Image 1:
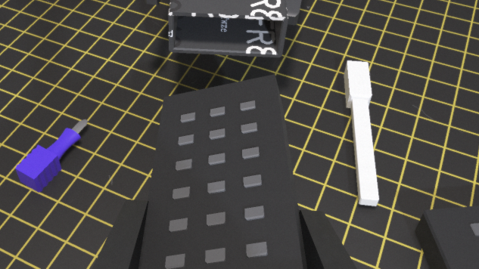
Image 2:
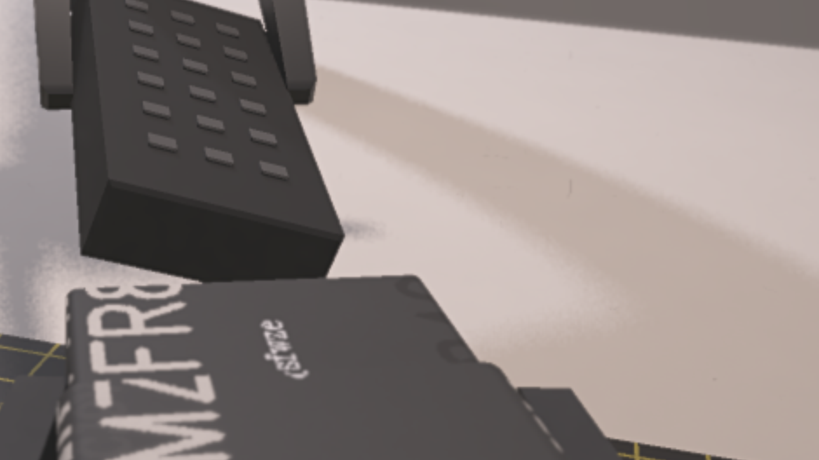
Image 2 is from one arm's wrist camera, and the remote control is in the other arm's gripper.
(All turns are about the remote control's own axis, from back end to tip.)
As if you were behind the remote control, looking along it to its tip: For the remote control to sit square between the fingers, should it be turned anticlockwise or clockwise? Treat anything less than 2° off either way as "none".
clockwise
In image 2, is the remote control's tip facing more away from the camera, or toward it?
toward
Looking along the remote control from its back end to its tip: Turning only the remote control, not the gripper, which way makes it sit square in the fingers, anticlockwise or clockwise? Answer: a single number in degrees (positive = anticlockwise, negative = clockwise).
-17.4
